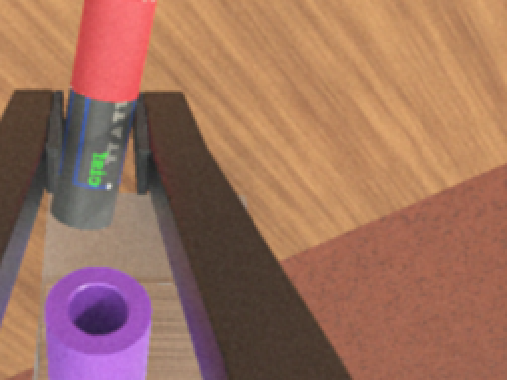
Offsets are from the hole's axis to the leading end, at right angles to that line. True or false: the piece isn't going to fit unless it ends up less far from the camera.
False

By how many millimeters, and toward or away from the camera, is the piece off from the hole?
3 mm toward the camera.

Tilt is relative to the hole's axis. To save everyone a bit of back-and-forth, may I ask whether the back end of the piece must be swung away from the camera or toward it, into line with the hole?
Toward

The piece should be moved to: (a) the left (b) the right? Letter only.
b

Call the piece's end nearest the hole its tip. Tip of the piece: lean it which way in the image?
Right

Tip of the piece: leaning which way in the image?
Left
